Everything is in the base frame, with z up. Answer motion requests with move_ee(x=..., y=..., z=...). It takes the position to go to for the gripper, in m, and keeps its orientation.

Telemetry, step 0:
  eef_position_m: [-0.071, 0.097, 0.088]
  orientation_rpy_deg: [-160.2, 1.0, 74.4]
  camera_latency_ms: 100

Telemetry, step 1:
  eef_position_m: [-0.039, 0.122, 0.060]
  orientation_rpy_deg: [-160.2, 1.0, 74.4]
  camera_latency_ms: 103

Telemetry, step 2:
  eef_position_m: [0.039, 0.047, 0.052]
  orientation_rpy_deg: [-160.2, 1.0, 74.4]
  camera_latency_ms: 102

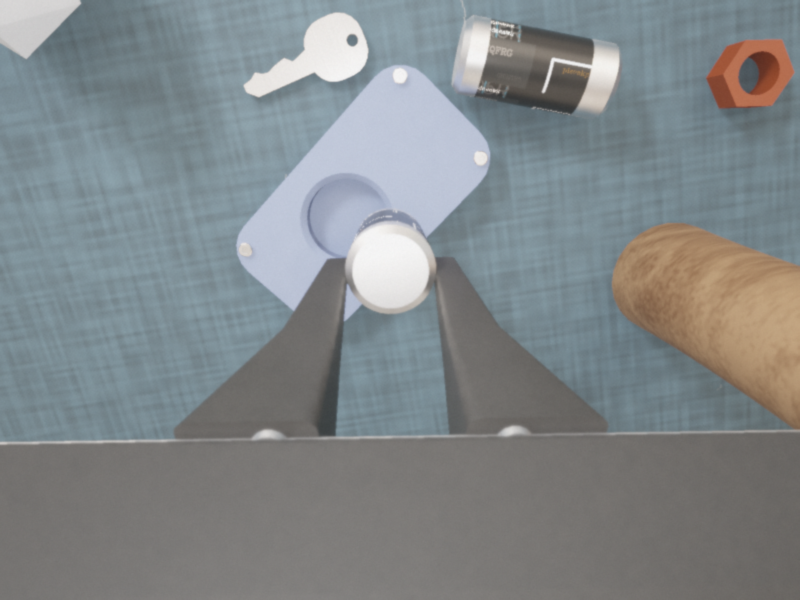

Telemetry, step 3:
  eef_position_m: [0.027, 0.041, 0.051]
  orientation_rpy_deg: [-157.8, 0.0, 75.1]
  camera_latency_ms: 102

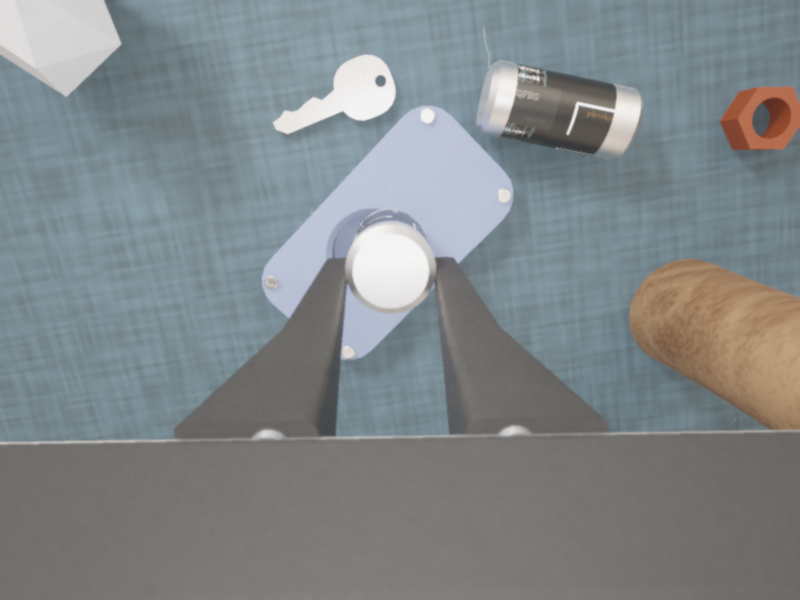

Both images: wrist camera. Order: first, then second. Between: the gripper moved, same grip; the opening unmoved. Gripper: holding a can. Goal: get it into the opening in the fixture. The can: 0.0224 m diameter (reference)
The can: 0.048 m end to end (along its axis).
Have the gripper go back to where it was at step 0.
move_ee(x=-0.071, y=0.097, z=0.088)
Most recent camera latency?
102 ms
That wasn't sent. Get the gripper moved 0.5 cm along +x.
move_ee(x=0.032, y=0.041, z=0.051)
